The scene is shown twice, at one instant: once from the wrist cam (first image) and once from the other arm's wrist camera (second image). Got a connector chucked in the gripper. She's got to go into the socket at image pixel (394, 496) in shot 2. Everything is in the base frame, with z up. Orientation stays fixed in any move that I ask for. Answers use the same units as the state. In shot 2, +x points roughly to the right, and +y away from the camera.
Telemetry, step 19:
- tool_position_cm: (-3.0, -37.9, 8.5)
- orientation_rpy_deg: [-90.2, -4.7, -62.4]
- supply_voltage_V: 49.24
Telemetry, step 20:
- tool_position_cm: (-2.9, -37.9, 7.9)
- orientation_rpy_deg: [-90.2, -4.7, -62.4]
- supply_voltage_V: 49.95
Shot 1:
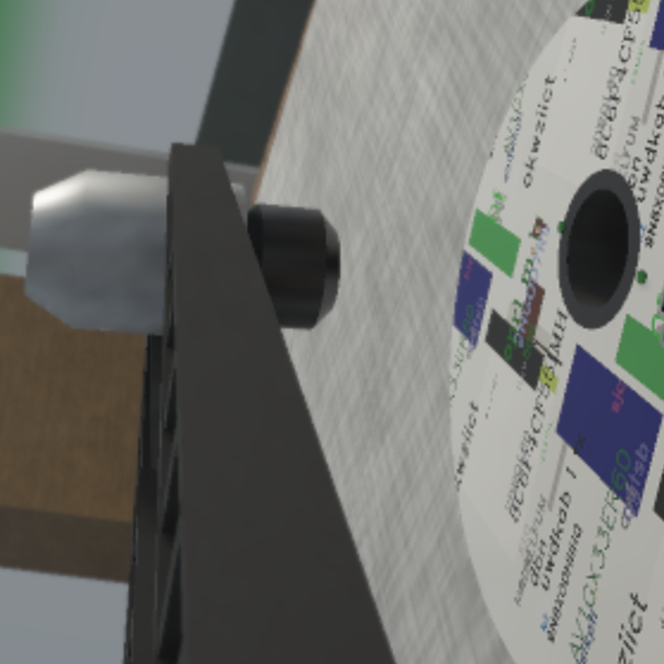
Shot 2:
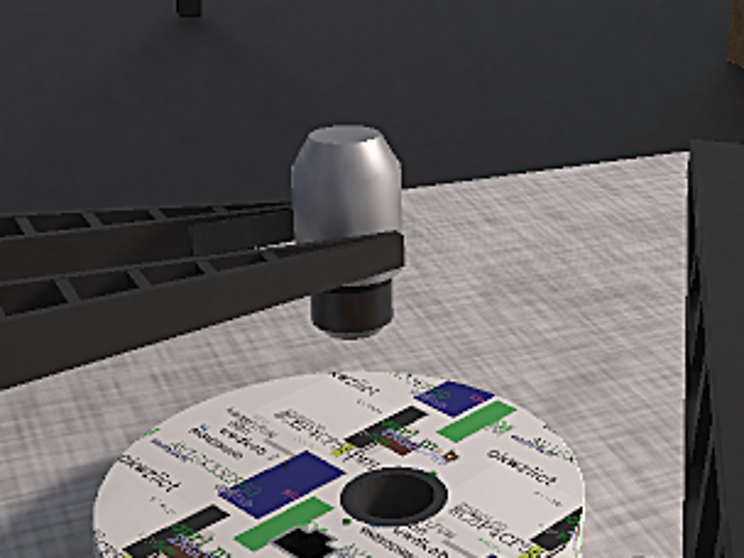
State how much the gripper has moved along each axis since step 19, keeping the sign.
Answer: (0.1, 0.0, -0.6)
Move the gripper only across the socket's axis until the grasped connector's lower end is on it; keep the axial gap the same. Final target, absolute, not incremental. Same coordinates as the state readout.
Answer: (-2.0, -38.2, 7.9)
